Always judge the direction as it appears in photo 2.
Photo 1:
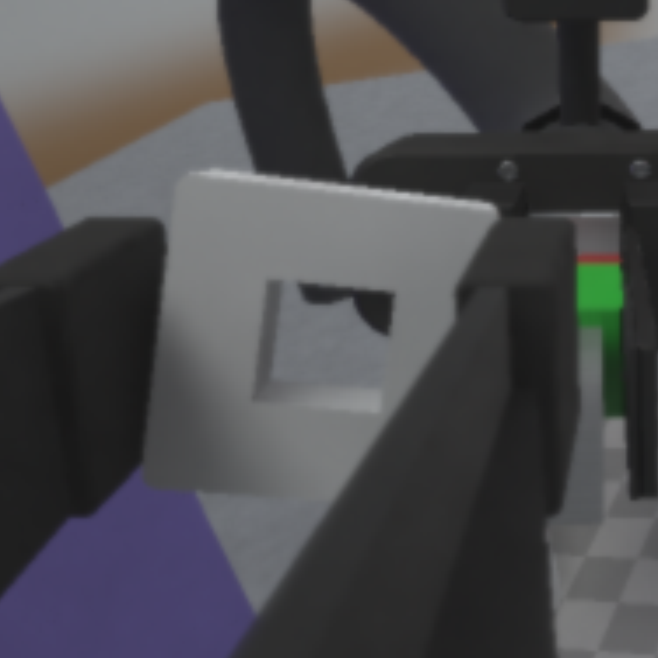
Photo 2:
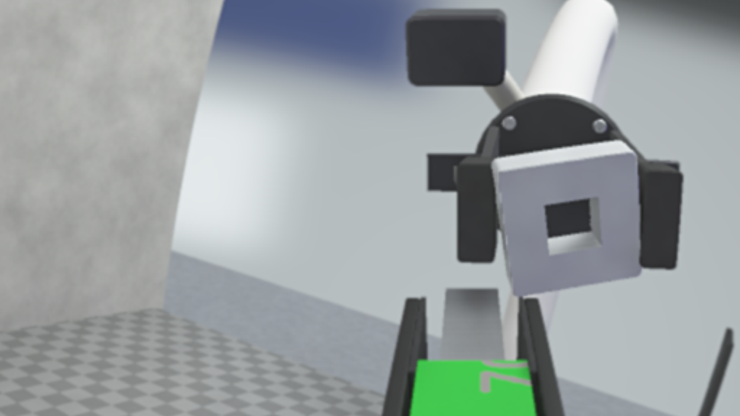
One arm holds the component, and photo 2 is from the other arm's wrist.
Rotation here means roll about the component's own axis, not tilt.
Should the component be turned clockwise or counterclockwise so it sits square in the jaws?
clockwise
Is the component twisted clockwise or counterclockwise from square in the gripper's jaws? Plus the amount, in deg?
counterclockwise, 8°
